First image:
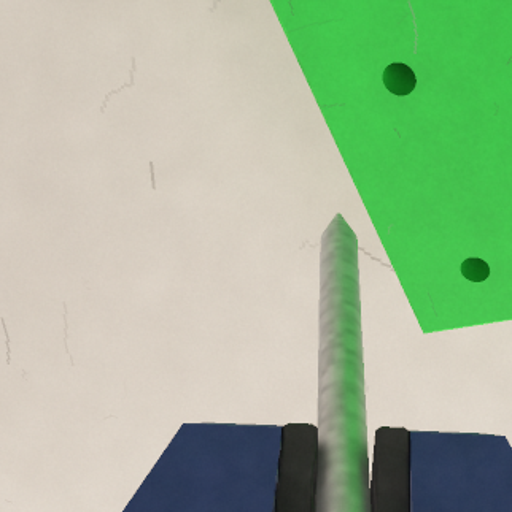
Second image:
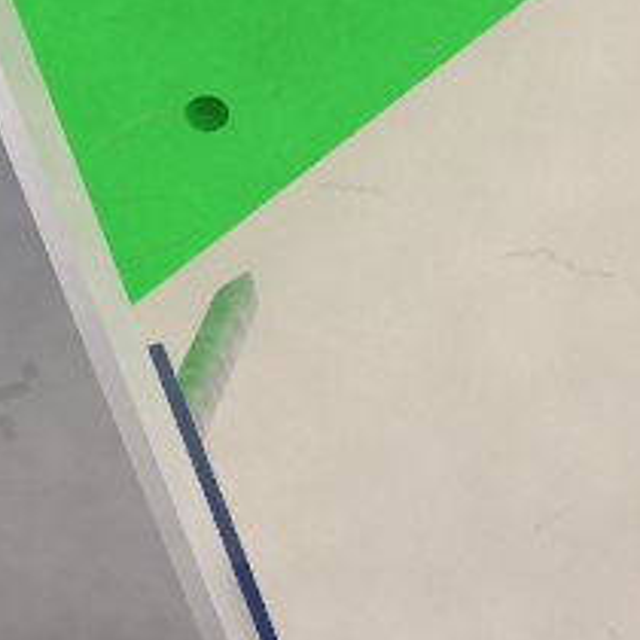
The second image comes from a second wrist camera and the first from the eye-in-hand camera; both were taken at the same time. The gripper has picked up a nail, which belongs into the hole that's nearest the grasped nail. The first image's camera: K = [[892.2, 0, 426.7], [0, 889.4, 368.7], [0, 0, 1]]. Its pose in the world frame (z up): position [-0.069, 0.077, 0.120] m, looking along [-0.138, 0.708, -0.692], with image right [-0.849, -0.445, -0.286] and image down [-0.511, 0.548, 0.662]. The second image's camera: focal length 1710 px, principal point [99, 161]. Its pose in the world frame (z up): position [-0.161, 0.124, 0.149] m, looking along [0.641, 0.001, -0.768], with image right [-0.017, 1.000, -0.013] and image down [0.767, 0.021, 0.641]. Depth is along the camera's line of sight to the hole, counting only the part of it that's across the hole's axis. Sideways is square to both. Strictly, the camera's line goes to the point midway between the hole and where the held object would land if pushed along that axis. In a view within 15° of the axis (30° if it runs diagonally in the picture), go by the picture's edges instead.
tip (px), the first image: [338, 215]
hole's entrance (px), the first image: [399, 79]
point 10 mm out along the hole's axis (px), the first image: [376, 117]
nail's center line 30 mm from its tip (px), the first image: [341, 404]
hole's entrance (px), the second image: [206, 114]
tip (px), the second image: [249, 273]
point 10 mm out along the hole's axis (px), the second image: [205, 180]
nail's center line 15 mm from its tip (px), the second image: [209, 363]
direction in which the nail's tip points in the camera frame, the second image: [0.27, -0.38, 0.89]
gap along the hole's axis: 23.9 mm
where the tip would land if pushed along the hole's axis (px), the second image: [248, 102]
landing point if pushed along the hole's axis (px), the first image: [396, 110]

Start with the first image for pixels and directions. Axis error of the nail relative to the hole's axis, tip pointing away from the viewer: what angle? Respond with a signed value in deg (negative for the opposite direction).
13

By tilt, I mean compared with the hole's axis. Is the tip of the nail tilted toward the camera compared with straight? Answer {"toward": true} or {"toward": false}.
{"toward": false}

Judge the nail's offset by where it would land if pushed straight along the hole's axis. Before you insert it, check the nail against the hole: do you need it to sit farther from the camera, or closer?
Closer

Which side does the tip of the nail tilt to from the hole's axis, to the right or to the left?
left

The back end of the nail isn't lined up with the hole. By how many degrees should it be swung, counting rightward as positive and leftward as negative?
-13°

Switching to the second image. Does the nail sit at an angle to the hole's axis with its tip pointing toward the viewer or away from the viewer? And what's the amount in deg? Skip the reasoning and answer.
away, 14°

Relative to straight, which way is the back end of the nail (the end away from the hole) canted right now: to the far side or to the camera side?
Camera side
